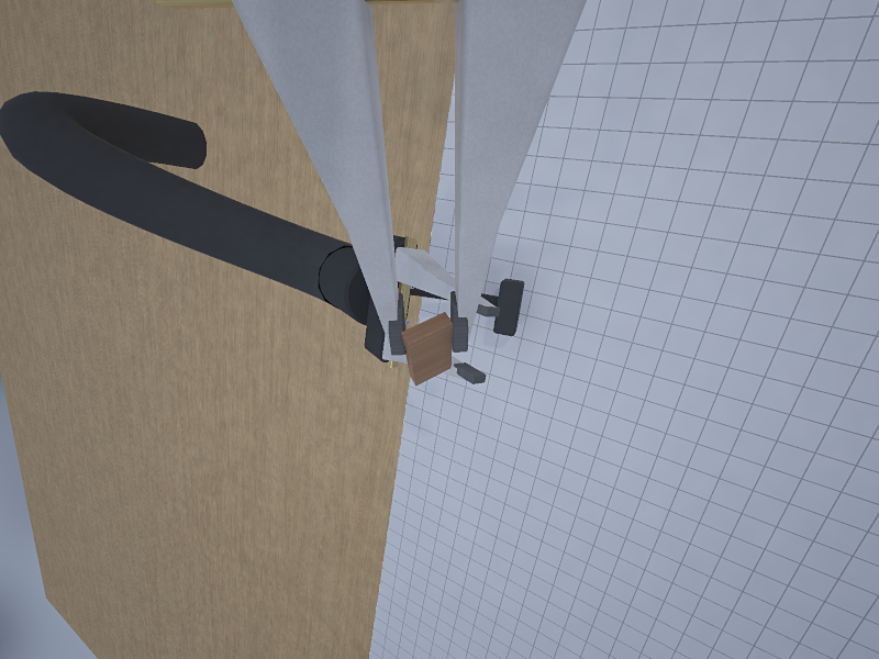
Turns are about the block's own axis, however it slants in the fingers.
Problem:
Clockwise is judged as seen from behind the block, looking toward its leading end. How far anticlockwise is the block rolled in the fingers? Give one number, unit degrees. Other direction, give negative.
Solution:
+25.8

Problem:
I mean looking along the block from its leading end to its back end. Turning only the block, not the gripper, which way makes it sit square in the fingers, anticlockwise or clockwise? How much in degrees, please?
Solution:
25.8° anticlockwise
